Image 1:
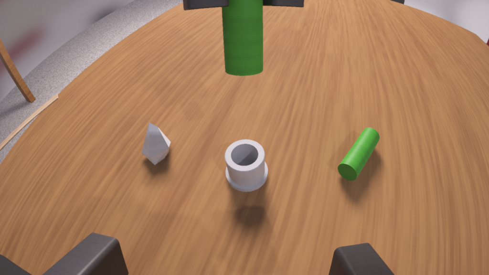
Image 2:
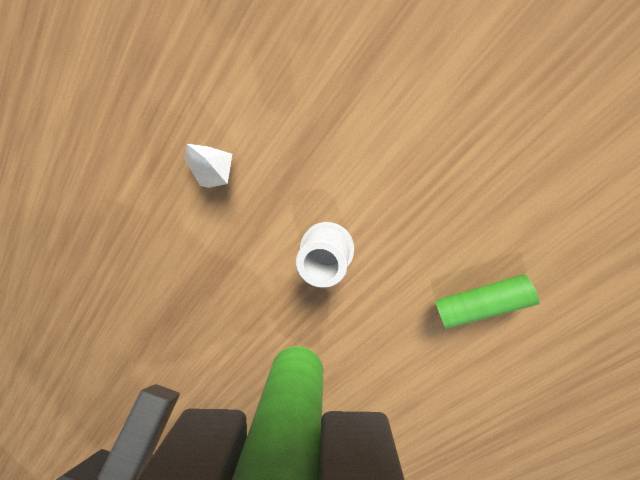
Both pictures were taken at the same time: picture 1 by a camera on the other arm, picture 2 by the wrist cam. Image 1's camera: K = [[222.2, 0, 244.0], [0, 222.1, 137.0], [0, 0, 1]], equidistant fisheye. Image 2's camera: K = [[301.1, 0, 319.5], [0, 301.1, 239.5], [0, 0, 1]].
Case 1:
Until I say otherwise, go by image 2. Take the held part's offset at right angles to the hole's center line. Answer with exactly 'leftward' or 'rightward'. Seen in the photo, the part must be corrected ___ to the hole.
leftward
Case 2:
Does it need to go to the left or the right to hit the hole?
left
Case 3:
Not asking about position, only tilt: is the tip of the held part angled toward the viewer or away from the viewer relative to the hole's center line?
away
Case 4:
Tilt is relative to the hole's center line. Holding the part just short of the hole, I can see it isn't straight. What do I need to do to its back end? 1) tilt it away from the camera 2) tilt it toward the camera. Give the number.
1
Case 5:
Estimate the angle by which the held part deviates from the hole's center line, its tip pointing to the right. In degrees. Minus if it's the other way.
-3
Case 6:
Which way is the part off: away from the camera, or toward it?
away
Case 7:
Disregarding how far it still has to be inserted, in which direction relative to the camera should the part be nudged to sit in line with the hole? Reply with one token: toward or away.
toward
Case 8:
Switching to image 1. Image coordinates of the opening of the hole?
(244, 154)
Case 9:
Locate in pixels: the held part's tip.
(244, 70)
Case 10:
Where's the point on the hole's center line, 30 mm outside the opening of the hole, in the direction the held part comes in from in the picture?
(240, 118)
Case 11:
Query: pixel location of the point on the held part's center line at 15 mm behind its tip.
(243, 32)
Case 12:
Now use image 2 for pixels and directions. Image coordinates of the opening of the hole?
(320, 265)
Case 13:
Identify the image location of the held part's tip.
(297, 370)
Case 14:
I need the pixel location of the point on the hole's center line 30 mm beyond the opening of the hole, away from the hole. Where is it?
(307, 300)
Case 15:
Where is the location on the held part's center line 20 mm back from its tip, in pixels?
(287, 422)
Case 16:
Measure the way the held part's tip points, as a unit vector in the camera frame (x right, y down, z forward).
[0.03, -0.13, 0.99]
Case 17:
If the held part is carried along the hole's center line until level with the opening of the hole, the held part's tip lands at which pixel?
(327, 274)
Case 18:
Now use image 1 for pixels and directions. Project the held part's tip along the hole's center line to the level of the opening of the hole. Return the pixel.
(251, 158)
